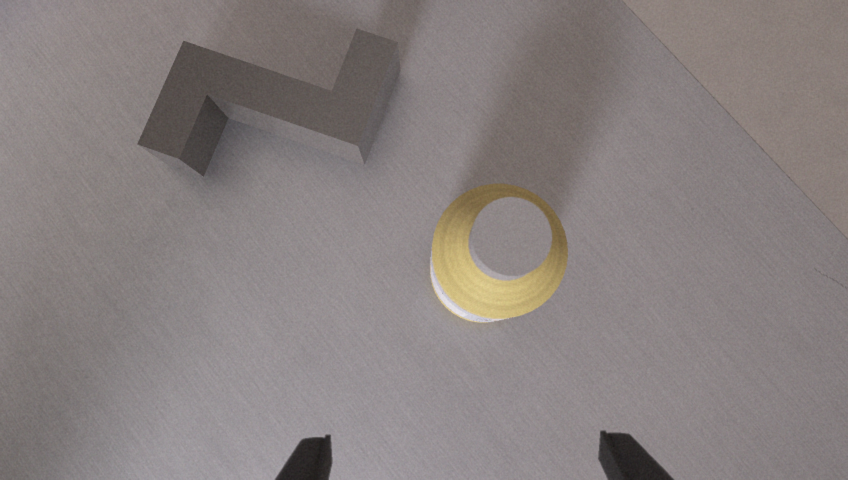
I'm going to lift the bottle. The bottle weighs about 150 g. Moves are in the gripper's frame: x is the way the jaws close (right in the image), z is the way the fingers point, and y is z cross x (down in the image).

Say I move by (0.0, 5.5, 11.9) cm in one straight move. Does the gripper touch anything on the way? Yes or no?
No

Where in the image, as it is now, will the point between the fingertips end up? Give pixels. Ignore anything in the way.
(446, 395)

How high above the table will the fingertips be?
3.0 cm

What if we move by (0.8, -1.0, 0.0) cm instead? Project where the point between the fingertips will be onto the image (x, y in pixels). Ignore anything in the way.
(496, 410)

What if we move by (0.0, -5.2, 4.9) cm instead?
(454, 202)

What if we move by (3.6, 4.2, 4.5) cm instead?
(559, 472)

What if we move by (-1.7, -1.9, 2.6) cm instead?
(400, 332)

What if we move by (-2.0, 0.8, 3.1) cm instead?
(392, 408)

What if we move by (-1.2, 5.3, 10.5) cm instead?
(419, 407)

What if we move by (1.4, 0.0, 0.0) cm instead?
(521, 445)
